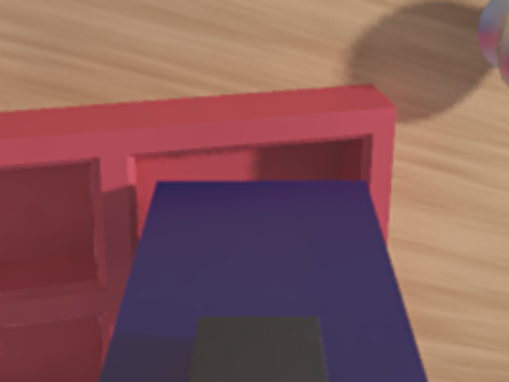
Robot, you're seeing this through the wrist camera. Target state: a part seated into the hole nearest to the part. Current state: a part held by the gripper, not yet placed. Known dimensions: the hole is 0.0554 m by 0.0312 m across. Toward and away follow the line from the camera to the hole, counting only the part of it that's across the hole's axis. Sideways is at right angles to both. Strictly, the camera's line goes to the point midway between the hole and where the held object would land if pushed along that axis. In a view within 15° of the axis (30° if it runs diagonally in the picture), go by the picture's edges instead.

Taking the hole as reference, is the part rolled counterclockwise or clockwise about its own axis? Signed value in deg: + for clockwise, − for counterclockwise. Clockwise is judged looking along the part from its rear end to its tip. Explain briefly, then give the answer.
Across its tip, its midline runs from [160, 227] to [362, 227]
Matched to the hole, that would run from [160, 227] to [362, 227]
So it's rolled about 0°
Answer: 0
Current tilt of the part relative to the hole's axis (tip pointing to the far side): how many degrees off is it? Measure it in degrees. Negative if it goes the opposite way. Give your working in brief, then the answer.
Tip at [261, 227]
30 mm back along its center line: [262, 290]
If it were straight, that would be at [295, 298]
The difference has a component of 19.4 px to the near side
At about 4.09 px/mm, that's 19.4 / 4.09 = 4.7 mm
Its rear end leans asin(4.7 / 30) = 9° that way, so its tip points to the far side
Answer: 9
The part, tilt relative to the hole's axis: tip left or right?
Right
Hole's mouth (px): [253, 210]
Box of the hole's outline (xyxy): [135, 141, 365, 279]
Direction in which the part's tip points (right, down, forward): [0.00, -0.27, 0.96]
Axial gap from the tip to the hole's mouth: 8.1 mm
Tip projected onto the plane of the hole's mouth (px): [253, 210]
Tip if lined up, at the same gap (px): [261, 226]
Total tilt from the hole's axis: 14 degrees
